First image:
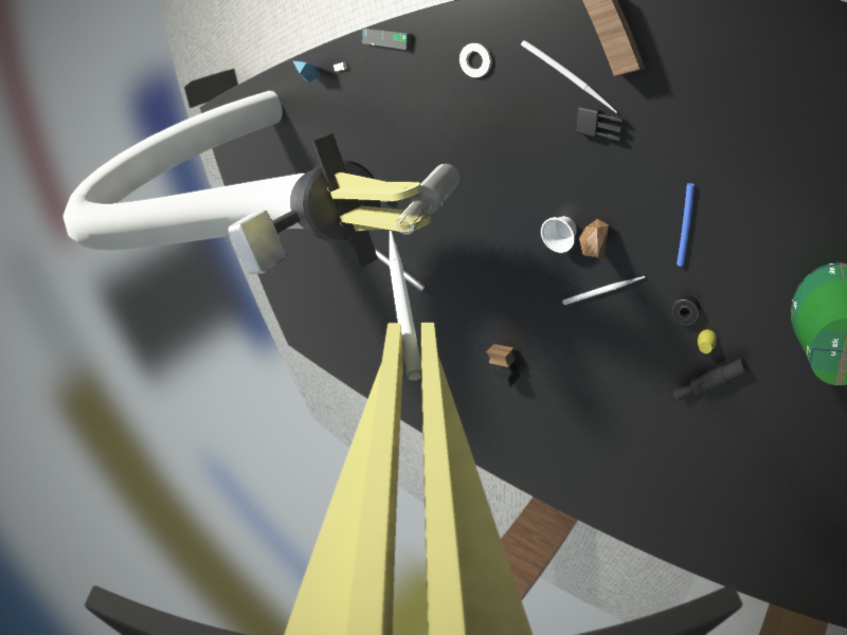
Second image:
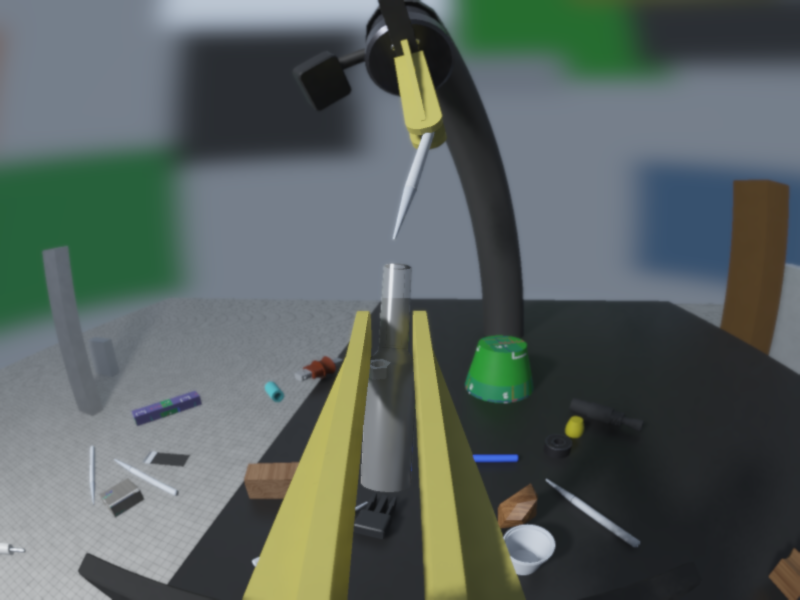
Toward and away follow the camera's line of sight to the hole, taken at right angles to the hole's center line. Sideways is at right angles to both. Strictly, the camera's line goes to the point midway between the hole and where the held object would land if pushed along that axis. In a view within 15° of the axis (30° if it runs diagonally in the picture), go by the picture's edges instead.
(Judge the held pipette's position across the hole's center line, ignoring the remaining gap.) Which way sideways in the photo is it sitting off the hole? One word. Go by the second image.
left
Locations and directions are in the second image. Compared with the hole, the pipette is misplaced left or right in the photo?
Left
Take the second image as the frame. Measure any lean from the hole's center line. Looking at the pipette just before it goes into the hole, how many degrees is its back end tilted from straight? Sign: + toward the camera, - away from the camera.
-24.9°
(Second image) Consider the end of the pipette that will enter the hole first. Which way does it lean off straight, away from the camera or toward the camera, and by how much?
Toward the camera, 24.9°
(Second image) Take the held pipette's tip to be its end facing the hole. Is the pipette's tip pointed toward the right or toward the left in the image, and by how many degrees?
Toward the left, 10.4°
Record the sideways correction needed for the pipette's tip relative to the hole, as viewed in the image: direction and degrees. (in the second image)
Right, 10.4°
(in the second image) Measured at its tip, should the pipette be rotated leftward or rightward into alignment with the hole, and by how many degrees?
Rightward, 10.4°
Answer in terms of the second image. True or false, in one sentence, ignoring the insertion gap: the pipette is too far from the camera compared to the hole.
False, it is not too far from the camera.
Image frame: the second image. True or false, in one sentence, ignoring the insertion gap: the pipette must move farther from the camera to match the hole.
True, it must move farther from the camera.
